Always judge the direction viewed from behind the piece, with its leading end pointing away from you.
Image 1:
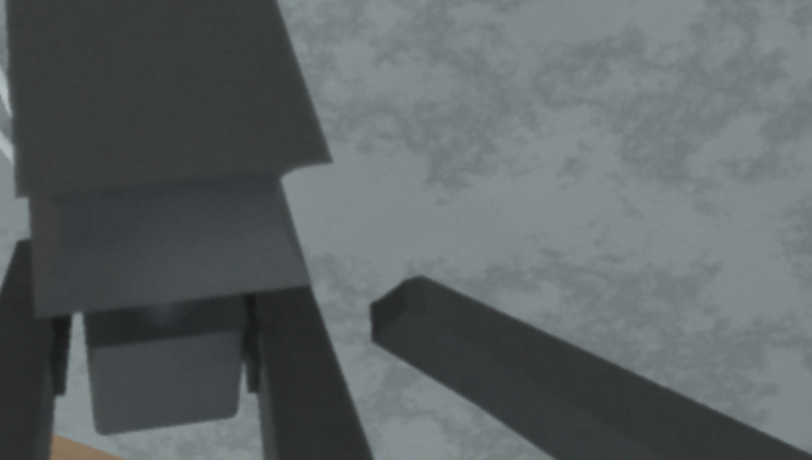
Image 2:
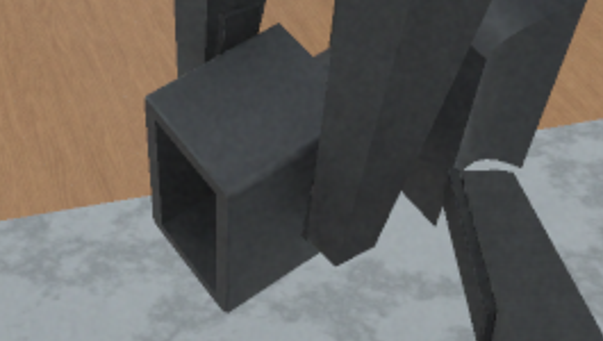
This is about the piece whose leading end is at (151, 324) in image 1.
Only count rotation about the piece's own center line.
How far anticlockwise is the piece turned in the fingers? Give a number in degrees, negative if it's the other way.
+8
